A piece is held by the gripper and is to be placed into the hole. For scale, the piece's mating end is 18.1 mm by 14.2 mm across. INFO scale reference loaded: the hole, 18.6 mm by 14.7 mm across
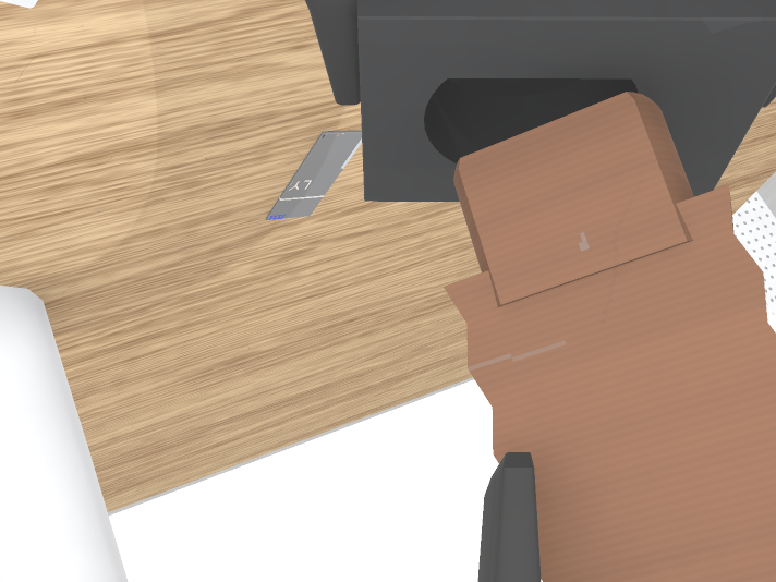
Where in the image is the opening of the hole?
(530, 118)
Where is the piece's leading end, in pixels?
(553, 141)
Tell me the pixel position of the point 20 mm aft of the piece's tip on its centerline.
(631, 368)
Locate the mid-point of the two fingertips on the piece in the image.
(673, 466)
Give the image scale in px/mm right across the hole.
11.6
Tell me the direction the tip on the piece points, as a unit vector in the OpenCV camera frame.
[-0.26, -0.93, 0.25]
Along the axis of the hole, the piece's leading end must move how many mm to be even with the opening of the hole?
3.1 mm
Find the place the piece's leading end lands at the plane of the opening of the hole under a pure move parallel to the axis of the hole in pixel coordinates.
(550, 112)
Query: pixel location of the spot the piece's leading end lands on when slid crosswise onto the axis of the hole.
(533, 147)
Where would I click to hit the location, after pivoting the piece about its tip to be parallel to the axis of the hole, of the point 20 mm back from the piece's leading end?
(575, 362)
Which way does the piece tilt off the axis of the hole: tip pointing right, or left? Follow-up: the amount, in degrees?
12 degrees left
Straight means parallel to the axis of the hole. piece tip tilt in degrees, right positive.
-12
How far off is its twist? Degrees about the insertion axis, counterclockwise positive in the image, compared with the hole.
+24
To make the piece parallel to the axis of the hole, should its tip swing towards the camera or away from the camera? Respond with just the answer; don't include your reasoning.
away
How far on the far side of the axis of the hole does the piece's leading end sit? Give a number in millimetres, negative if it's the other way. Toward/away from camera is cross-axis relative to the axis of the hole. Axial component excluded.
-0.6
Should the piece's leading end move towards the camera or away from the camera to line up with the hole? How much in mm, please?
0.6 mm away
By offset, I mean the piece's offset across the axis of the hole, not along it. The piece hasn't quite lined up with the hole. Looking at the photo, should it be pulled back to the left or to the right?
It should be pulled back to the left.
